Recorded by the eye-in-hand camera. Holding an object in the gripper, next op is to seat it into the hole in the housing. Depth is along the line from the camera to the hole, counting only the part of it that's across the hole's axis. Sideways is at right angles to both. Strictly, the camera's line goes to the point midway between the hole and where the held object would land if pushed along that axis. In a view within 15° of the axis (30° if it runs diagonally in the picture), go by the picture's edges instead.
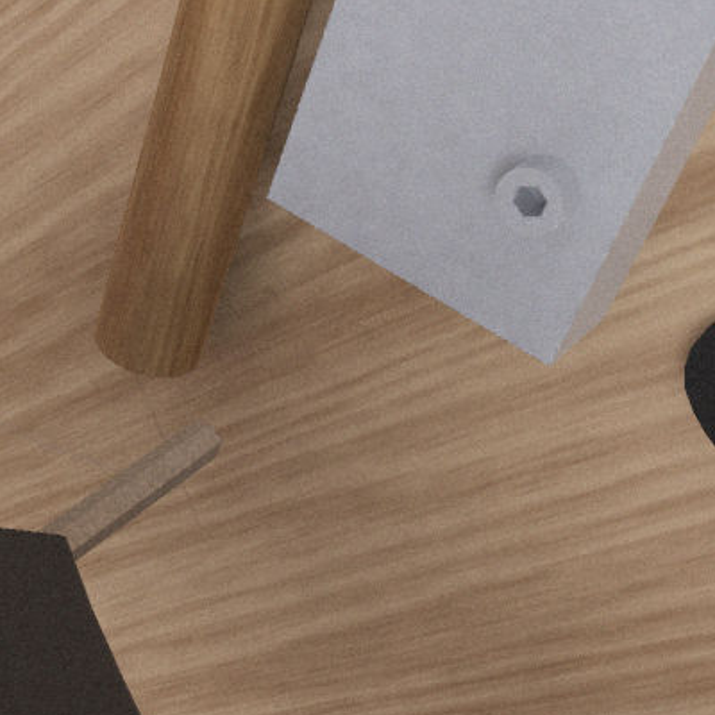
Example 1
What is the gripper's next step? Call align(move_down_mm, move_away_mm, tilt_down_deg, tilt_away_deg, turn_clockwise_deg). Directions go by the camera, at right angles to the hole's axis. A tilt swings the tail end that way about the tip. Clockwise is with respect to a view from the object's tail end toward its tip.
align(0.0, -0.1, 0, 0, 0)
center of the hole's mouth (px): (528, 202)
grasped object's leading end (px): (205, 438)
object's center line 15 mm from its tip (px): (122, 498)
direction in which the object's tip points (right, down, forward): [0.65, -0.39, 0.65]
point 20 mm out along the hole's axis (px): (460, 251)
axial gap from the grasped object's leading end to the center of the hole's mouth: 79 mm
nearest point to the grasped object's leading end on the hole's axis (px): (206, 437)
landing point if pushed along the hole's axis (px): (528, 202)
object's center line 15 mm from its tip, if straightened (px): (123, 498)
